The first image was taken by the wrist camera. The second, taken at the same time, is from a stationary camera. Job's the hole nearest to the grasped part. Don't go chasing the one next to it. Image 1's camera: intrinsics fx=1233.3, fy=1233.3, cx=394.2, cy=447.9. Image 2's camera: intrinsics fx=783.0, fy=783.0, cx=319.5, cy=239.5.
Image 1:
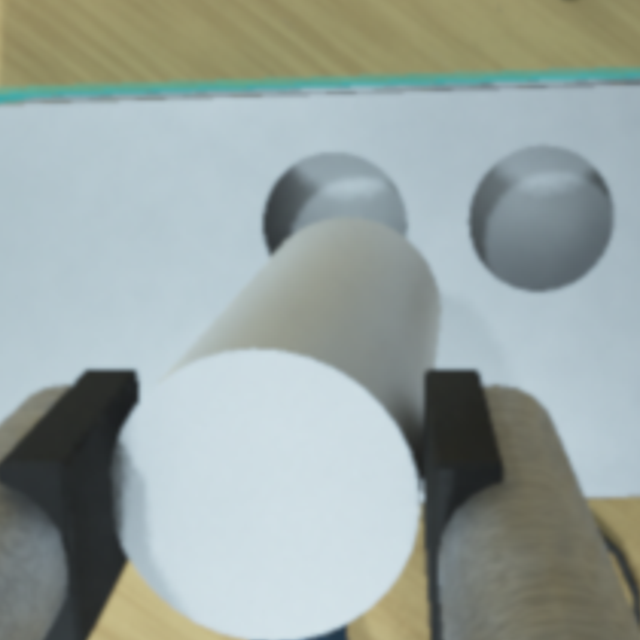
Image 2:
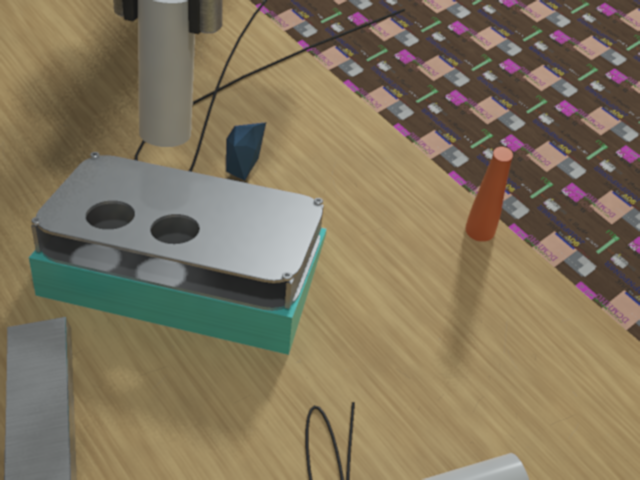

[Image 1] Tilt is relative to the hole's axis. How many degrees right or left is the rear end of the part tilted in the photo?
3° left.
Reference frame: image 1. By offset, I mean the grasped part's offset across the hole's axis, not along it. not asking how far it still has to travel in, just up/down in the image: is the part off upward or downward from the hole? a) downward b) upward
a
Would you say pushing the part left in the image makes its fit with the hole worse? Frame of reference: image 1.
No
